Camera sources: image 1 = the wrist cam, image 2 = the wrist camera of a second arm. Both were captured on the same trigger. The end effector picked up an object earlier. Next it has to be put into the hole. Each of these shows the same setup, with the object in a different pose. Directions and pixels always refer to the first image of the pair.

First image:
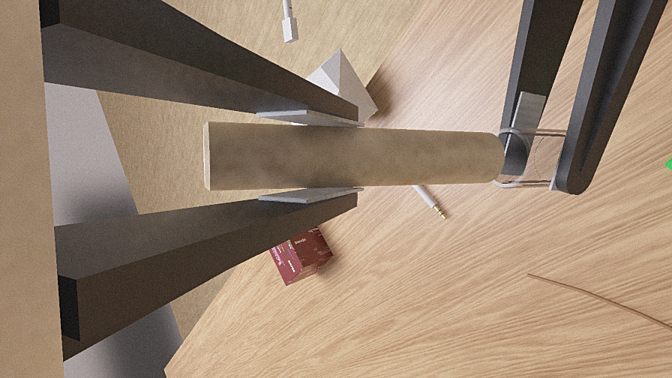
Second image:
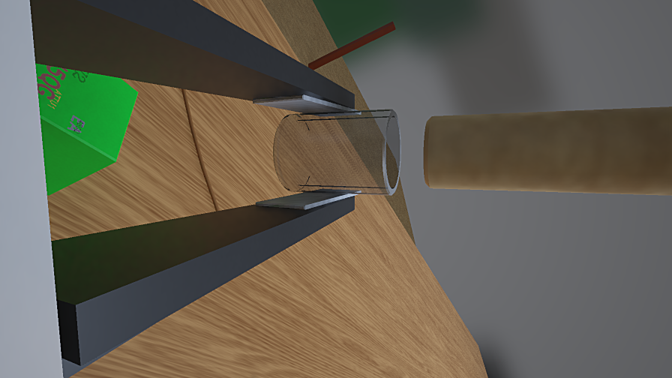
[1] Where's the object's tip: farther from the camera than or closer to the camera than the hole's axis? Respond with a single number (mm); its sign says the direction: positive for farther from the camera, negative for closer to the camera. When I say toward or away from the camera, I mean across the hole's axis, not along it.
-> 0
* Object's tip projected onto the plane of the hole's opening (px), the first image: (504, 158)
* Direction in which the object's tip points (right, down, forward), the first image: [0.93, -0.03, 0.36]

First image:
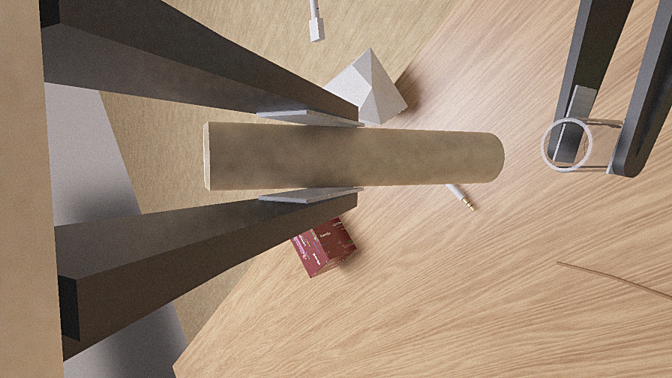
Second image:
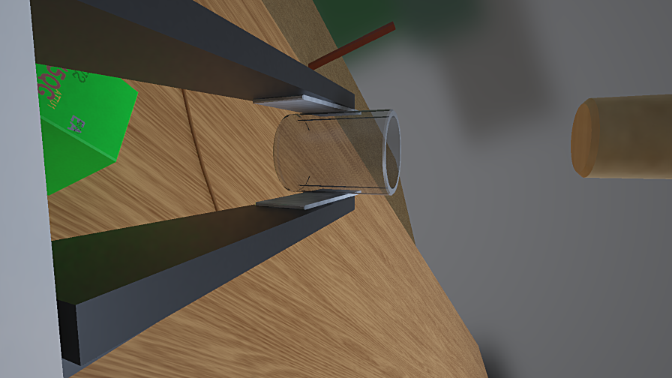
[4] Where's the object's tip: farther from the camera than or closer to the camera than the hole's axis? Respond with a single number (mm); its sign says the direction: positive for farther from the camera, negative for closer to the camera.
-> -2
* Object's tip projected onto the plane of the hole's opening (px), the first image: (568, 158)
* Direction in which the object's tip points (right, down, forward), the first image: [0.93, -0.03, 0.36]

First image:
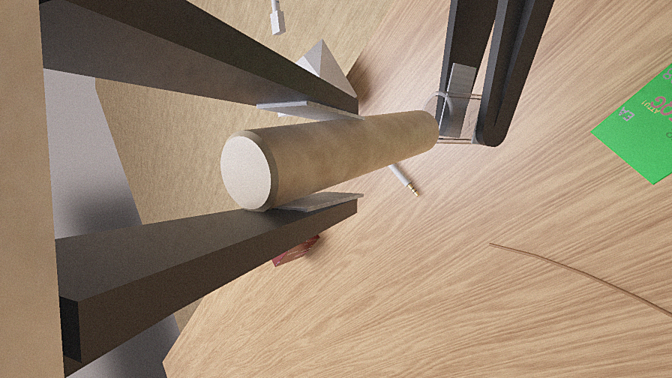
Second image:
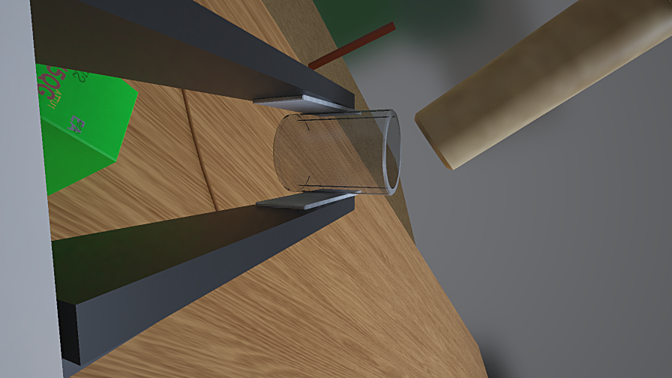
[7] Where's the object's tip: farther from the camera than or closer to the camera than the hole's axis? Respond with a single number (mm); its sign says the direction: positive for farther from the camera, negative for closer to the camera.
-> -2
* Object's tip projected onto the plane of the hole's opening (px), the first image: (436, 132)
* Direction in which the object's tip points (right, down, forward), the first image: [0.58, -0.22, 0.78]

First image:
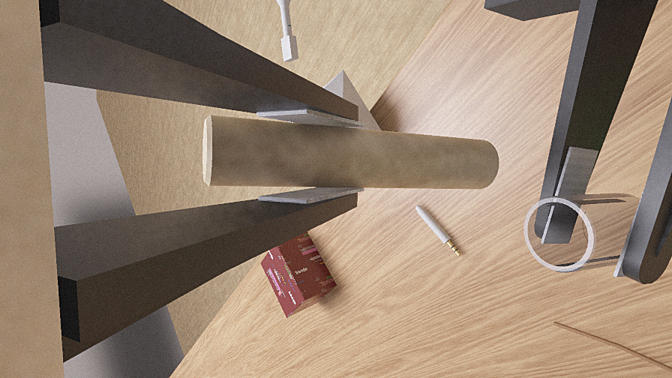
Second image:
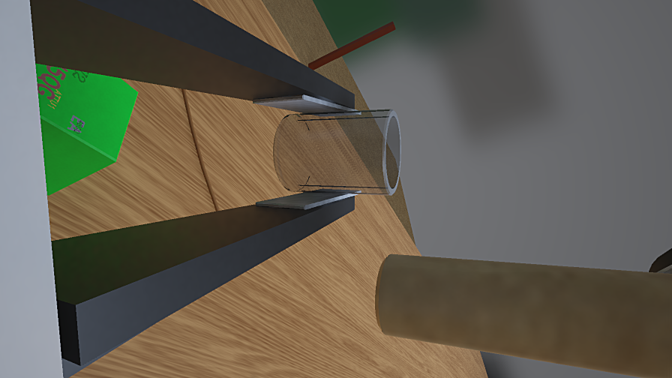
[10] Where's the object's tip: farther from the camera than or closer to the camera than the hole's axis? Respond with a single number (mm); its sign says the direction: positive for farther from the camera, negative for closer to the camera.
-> 25
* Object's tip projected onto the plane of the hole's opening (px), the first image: (483, 164)
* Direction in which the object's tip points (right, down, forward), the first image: [0.91, 0.01, 0.41]
